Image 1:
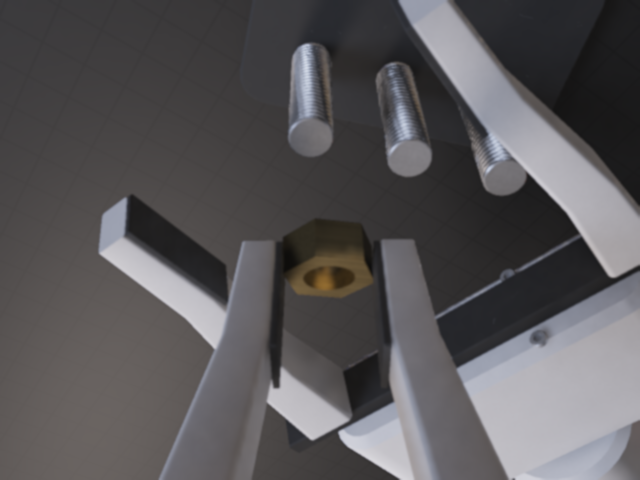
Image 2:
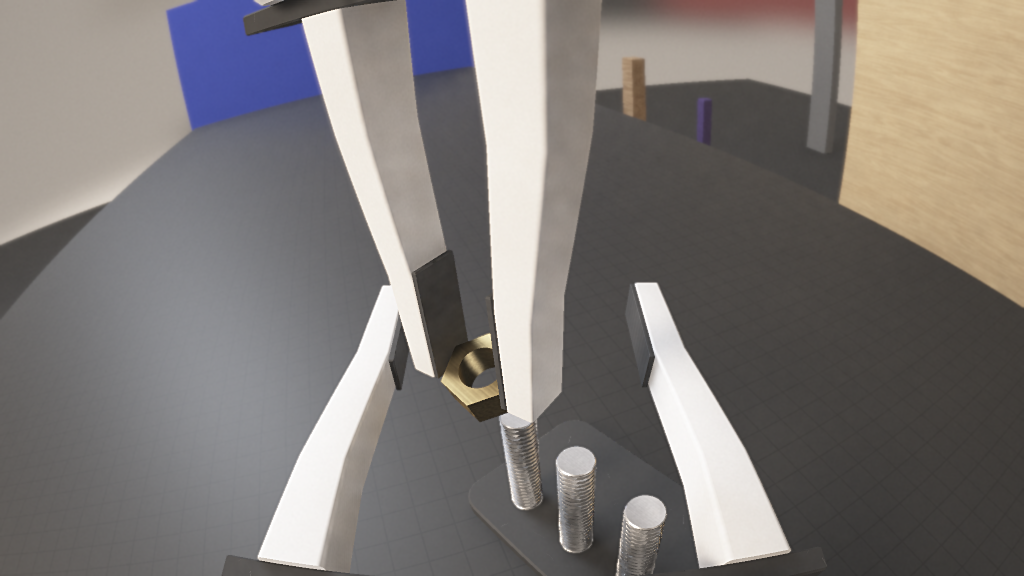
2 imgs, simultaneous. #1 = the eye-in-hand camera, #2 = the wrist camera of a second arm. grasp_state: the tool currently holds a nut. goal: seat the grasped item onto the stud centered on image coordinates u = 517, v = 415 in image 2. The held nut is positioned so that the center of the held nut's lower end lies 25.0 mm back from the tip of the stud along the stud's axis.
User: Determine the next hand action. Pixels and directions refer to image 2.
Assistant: Tilt the nut's back end 13° to the right and 16° away from the viewer, pivoting on its leading end. Shift the nut 6.1 mm to the right and 12.5 mm away from the viewer. Then slide it straight on.
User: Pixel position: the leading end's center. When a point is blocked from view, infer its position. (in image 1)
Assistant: [327, 240]
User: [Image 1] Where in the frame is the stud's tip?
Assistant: [310, 138]
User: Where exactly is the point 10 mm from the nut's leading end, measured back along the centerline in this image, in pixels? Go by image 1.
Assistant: [329, 277]
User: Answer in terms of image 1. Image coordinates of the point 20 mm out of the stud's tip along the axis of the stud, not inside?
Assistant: [310, 182]
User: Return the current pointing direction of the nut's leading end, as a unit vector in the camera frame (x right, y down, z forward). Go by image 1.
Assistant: [-0.03, -0.86, 0.50]
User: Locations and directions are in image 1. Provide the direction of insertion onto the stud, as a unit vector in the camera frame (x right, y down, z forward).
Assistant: [0.00, -0.63, 0.78]
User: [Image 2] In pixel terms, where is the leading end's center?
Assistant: [492, 386]
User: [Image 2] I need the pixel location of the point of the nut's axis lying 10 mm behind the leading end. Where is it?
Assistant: [480, 367]
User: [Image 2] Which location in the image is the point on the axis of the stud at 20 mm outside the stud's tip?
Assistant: [511, 368]
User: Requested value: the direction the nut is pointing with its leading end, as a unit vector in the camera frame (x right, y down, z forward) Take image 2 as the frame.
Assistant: [0.27, 0.63, 0.72]
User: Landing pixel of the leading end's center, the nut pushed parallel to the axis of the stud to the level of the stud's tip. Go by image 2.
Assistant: [502, 446]
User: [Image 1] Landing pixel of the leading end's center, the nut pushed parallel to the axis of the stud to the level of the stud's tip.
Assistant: [326, 181]
